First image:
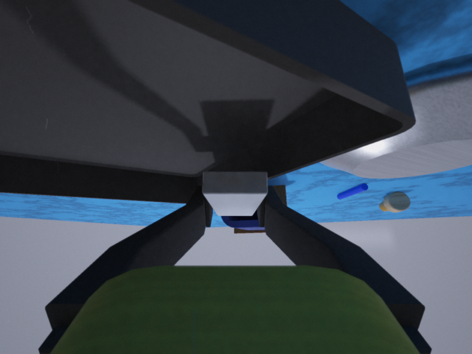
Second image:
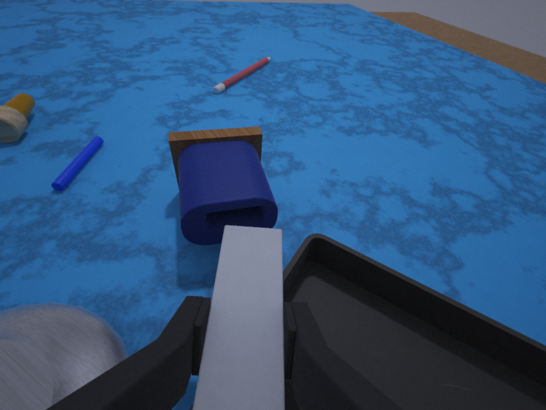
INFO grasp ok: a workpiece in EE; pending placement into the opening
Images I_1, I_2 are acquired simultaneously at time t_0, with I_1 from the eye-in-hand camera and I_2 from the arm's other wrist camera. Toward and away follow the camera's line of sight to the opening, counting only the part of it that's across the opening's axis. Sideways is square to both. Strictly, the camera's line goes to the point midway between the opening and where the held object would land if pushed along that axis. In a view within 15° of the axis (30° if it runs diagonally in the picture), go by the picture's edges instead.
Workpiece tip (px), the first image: (235, 209)
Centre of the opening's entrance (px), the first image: (246, 212)
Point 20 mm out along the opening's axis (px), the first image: (239, 209)
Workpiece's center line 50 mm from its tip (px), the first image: (235, 196)
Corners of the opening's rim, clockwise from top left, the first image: (228, 205), (264, 203), (264, 219), (228, 221)
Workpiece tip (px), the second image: (253, 233)
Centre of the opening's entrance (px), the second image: (236, 217)
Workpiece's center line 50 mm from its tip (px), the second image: (243, 360)
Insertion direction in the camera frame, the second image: [-0.25, -0.69, 0.68]
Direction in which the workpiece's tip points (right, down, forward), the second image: [0.01, -0.70, 0.72]
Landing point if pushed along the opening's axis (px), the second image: (249, 218)
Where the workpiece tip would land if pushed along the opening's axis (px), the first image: (238, 210)
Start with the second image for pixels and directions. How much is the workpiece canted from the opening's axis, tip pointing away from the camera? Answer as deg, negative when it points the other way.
2
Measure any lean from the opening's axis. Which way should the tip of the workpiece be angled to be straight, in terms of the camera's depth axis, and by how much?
Toward the camera, 2°
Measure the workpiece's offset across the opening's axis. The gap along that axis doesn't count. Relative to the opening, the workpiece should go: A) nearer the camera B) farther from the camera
A
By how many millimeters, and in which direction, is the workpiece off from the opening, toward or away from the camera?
2.5 mm away from the camera
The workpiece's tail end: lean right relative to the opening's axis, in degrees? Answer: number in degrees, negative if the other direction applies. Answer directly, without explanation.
-15
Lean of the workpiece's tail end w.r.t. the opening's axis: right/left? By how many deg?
Left, 15 deg
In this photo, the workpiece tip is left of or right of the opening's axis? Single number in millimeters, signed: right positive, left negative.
5.5
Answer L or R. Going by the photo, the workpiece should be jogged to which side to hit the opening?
L
